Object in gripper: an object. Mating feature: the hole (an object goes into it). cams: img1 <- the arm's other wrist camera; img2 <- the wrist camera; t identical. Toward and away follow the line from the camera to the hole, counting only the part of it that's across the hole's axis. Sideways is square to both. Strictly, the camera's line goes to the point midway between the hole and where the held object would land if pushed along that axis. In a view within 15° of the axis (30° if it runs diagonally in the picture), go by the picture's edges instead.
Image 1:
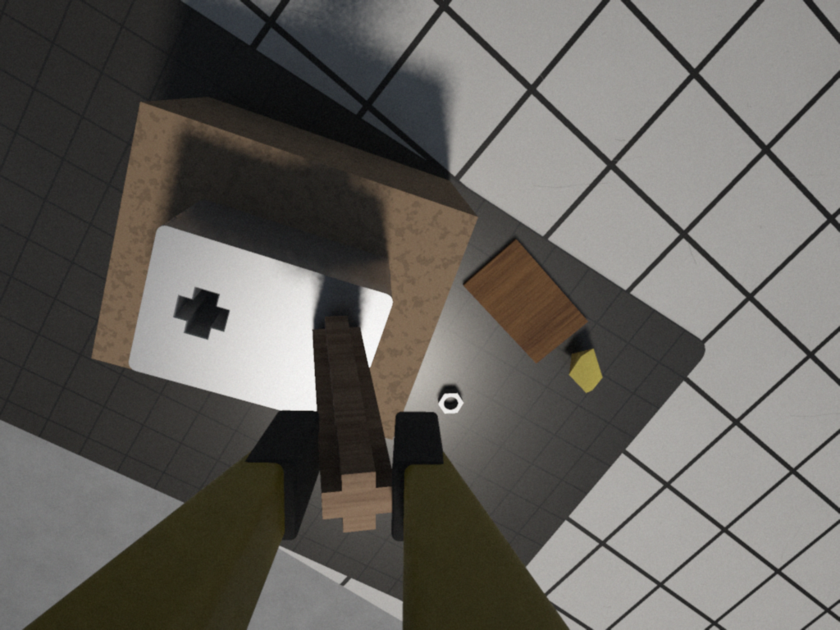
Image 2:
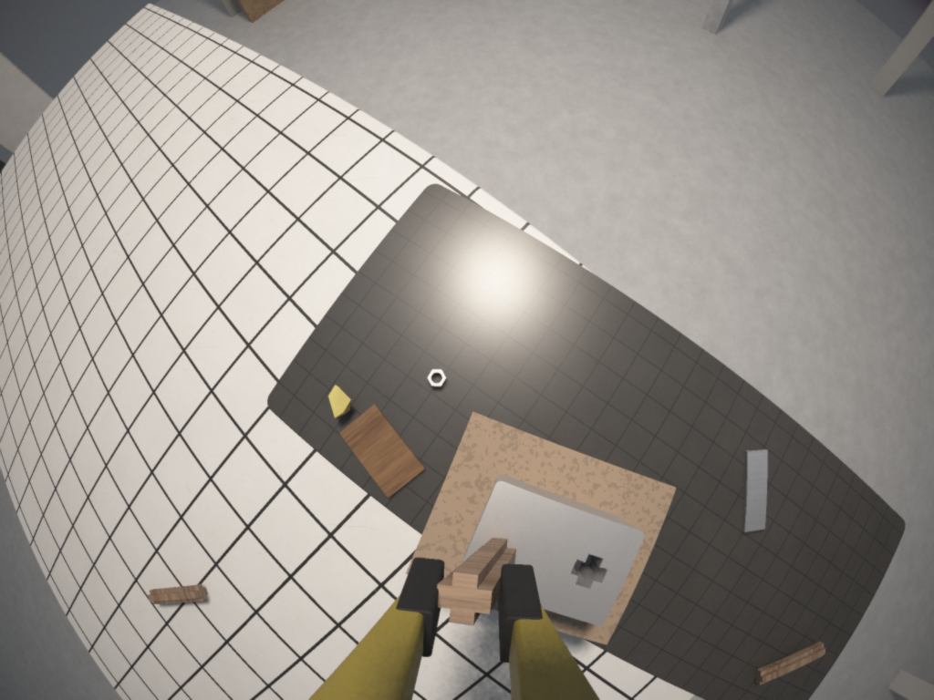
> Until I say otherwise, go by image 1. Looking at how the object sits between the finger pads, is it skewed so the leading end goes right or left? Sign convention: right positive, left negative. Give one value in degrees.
-9.7

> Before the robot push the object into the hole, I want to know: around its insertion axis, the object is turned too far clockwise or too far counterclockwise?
Too far counterclockwise

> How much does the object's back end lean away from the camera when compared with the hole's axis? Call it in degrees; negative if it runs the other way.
1.2

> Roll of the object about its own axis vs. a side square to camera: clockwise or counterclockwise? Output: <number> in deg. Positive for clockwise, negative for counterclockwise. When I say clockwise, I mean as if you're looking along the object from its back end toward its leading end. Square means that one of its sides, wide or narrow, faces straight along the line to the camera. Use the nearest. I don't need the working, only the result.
5.4

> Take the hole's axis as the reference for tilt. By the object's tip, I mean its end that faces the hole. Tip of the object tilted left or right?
Left

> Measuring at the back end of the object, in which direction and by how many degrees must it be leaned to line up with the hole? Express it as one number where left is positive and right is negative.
+8.0°
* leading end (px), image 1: (336, 337)
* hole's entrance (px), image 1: (201, 313)
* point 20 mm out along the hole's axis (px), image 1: (183, 337)
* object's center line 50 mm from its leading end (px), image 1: (348, 427)
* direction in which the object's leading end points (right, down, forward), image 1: [-0.17, -0.42, 0.89]
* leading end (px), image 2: (498, 554)
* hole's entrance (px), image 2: (589, 571)
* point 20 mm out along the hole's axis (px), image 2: (597, 584)
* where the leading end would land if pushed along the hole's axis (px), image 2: (498, 553)
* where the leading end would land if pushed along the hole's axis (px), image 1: (337, 335)
